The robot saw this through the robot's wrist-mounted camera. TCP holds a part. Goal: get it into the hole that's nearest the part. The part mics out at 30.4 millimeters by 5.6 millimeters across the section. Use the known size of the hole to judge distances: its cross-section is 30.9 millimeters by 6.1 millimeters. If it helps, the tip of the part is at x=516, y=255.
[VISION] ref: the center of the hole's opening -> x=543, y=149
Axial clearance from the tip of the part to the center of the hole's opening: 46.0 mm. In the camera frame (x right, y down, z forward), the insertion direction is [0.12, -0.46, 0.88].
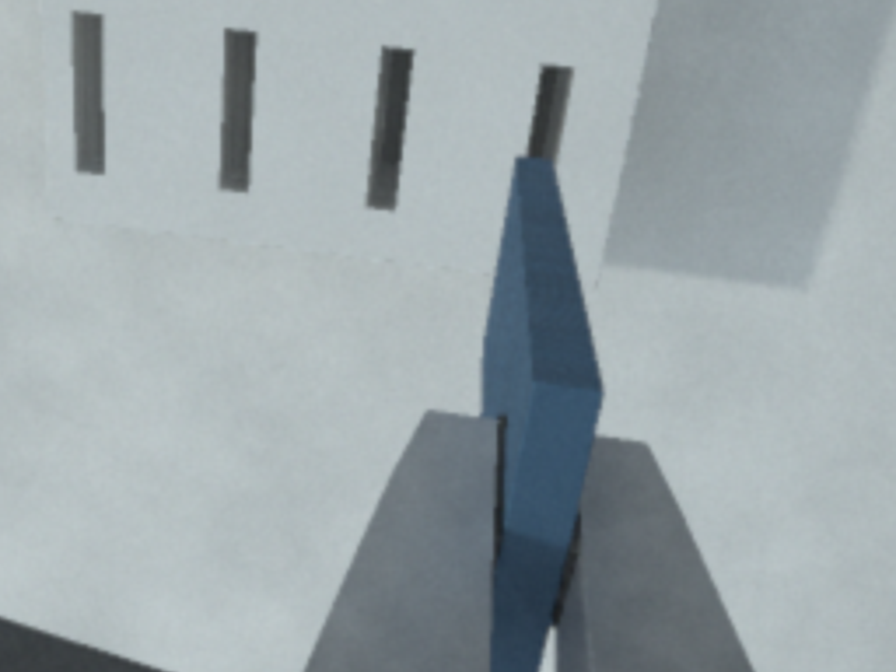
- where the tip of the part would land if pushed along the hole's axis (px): x=511, y=174
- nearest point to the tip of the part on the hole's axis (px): x=556, y=226
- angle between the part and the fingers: 11°
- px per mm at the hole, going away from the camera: 5.3

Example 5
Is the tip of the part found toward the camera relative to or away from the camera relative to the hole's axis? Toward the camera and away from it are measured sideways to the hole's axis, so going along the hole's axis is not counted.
away

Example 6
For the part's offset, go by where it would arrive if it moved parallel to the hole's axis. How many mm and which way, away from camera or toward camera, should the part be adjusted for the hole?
4 mm toward the camera.

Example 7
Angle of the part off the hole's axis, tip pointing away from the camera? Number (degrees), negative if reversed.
3
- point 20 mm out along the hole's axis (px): x=548, y=179

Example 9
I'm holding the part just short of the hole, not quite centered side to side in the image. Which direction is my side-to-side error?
Leftward.
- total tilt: 3°
